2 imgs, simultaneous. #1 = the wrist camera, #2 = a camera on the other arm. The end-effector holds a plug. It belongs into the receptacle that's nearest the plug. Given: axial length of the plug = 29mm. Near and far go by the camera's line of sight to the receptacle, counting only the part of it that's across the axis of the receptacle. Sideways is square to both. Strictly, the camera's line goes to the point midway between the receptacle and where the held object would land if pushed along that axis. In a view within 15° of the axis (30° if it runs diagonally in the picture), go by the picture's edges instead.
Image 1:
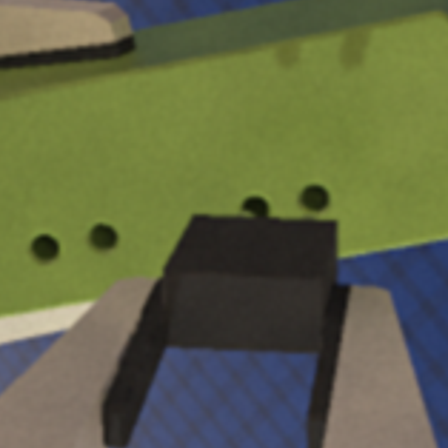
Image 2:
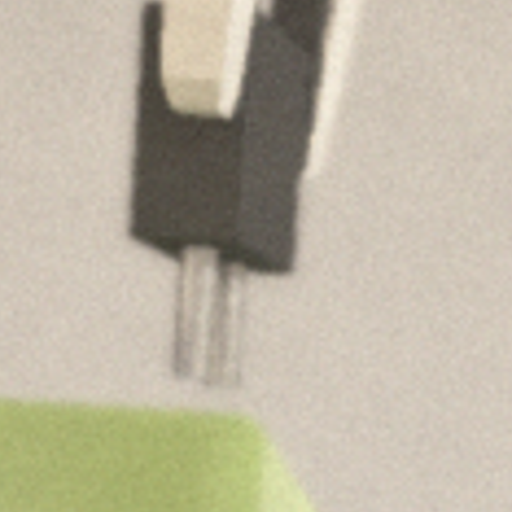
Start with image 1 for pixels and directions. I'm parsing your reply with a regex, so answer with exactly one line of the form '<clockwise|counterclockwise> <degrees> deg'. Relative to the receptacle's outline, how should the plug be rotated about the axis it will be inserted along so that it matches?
counterclockwise 13.2 deg

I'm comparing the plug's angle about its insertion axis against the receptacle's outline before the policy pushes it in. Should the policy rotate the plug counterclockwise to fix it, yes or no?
Yes.

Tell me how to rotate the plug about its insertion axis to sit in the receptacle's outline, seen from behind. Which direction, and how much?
Counterclockwise, 13.2 degrees
